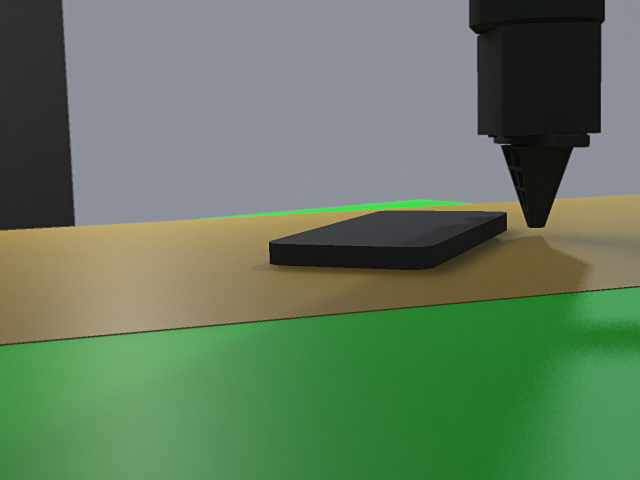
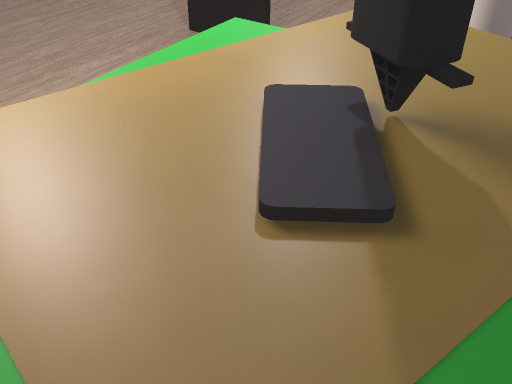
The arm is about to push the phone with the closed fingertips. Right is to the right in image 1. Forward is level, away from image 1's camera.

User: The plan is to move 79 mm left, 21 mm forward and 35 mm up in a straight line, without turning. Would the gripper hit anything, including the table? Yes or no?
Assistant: No
